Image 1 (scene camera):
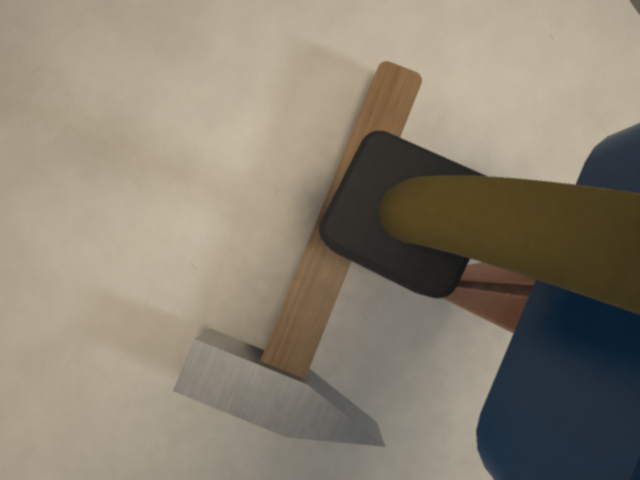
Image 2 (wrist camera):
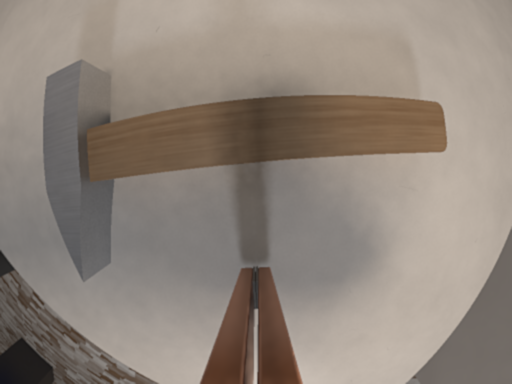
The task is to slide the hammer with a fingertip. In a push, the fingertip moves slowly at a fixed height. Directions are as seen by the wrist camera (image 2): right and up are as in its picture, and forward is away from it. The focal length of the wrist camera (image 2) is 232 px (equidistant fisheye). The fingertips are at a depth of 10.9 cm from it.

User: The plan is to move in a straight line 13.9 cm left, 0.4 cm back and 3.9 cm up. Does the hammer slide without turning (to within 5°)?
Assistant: No.

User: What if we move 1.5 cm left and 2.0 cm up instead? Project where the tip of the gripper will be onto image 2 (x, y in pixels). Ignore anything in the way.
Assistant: (224, 240)
